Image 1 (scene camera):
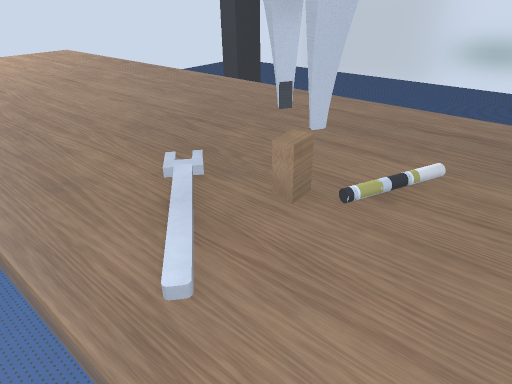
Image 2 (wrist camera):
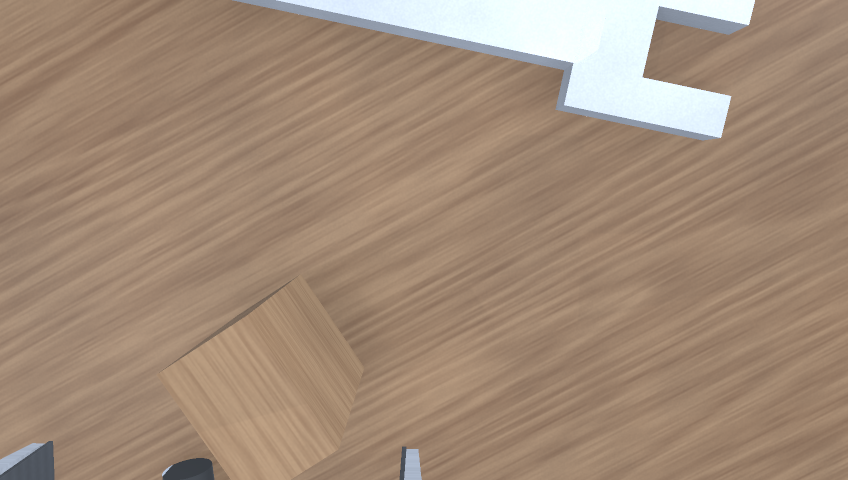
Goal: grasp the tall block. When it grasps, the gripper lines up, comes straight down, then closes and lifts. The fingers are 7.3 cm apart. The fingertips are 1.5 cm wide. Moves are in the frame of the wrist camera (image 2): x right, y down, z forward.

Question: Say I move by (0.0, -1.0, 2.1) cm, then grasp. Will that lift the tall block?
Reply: Yes.

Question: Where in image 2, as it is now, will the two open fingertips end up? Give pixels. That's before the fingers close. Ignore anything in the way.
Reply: (107, 402) and (406, 407)

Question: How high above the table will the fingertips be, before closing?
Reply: 6.3 cm

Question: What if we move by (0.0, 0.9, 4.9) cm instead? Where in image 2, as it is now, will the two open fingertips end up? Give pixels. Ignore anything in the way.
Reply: (154, 441) and (407, 445)
